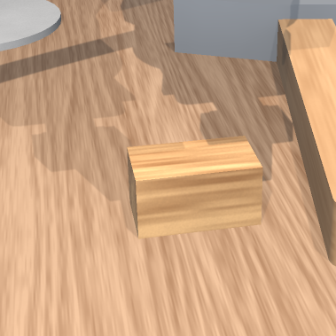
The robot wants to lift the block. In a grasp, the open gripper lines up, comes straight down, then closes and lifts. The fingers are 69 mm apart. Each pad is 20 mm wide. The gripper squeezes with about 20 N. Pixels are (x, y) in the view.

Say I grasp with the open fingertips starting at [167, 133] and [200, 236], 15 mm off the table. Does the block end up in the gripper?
Yes
